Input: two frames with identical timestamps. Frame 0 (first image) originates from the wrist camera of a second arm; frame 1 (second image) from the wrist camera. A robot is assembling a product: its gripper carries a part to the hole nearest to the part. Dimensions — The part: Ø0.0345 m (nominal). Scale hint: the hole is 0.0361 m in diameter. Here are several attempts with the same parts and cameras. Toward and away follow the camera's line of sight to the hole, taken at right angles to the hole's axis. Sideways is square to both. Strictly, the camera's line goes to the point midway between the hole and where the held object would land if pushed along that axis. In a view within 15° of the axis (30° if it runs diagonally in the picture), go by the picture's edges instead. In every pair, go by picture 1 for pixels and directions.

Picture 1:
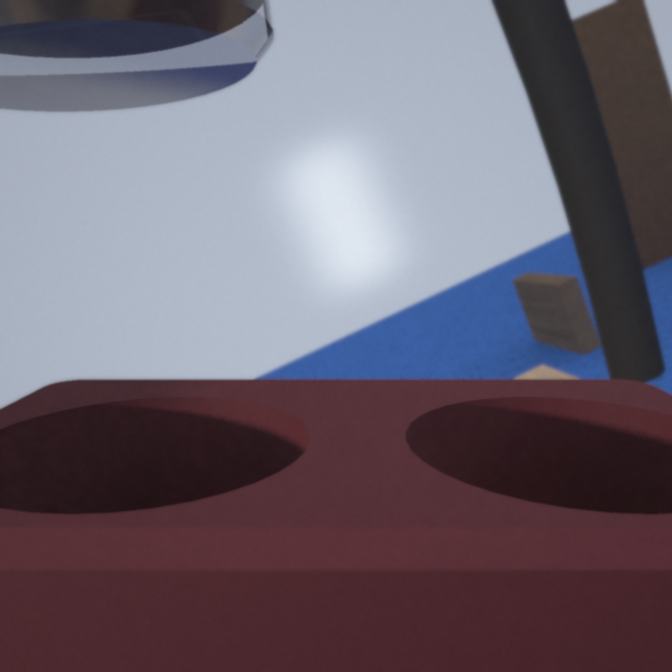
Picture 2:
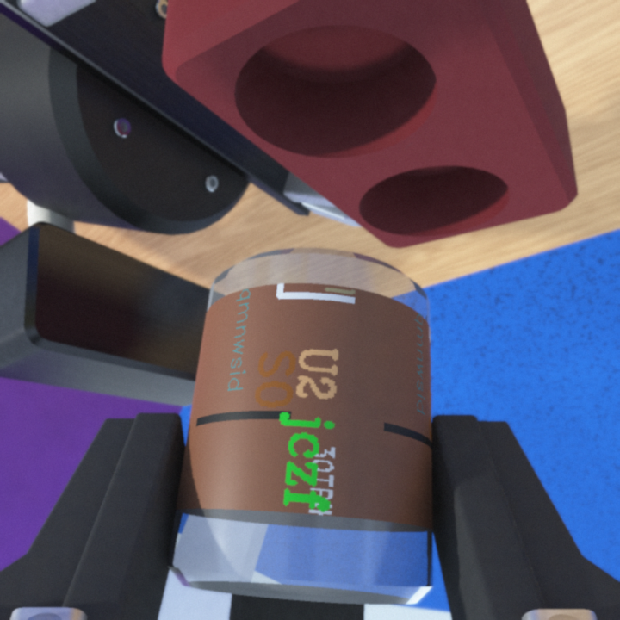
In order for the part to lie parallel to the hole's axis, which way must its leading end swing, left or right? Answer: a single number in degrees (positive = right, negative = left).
-7
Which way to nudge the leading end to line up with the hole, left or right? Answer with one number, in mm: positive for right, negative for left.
2

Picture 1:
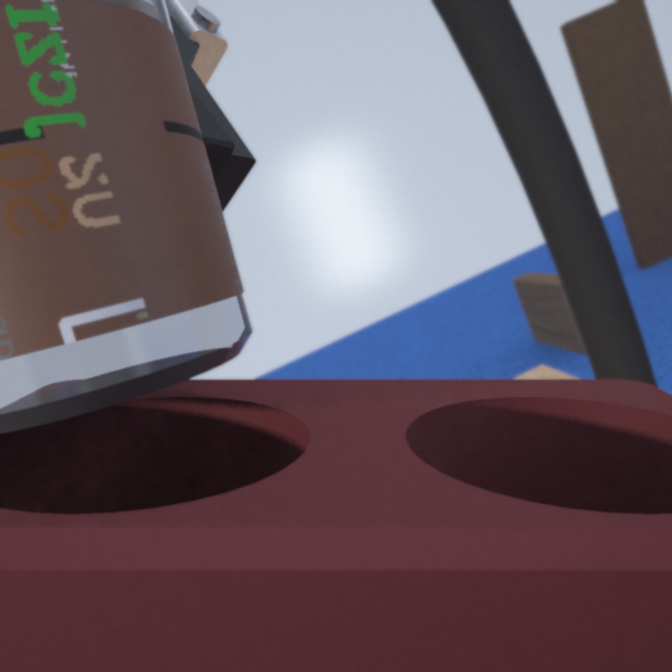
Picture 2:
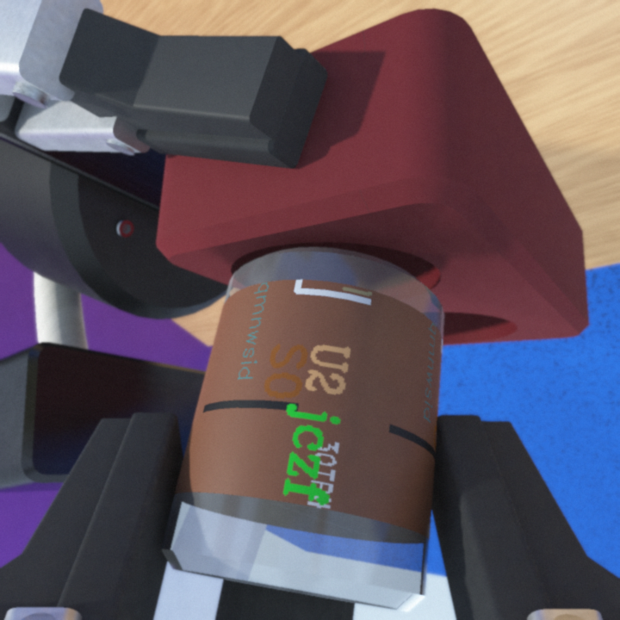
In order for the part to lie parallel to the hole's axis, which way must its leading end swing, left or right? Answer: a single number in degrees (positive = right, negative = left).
-12
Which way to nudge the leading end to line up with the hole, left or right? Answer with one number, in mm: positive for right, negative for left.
3
